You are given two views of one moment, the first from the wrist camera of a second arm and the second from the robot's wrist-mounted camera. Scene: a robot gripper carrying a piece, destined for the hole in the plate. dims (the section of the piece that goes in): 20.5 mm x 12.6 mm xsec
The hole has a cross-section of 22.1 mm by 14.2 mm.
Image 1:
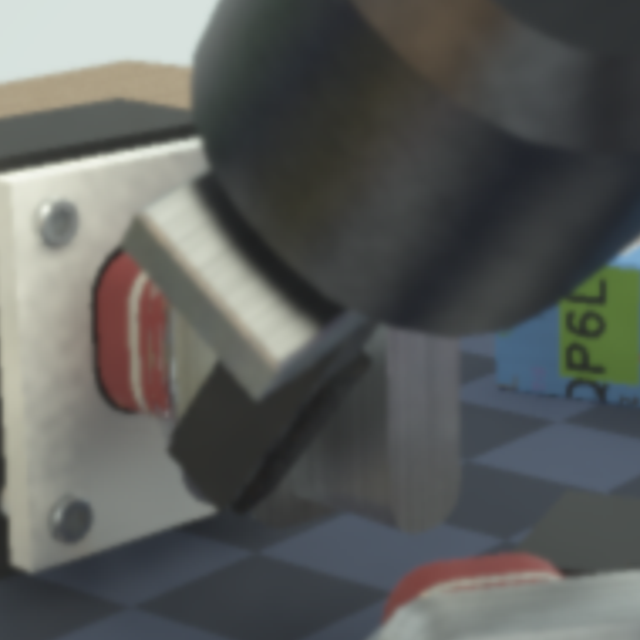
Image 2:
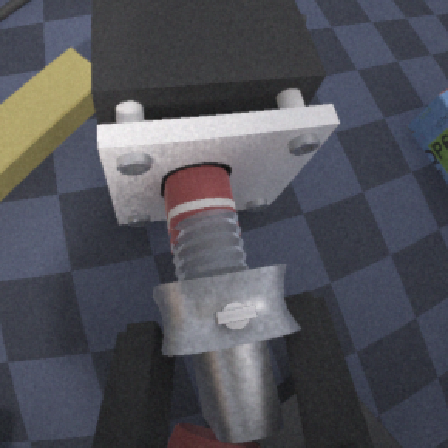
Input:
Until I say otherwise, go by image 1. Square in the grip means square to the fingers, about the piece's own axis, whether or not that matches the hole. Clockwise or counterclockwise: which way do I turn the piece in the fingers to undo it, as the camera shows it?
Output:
counterclockwise
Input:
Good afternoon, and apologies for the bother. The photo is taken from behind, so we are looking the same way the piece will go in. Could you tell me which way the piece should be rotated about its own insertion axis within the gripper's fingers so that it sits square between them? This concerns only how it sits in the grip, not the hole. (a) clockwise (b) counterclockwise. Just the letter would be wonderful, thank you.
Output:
b
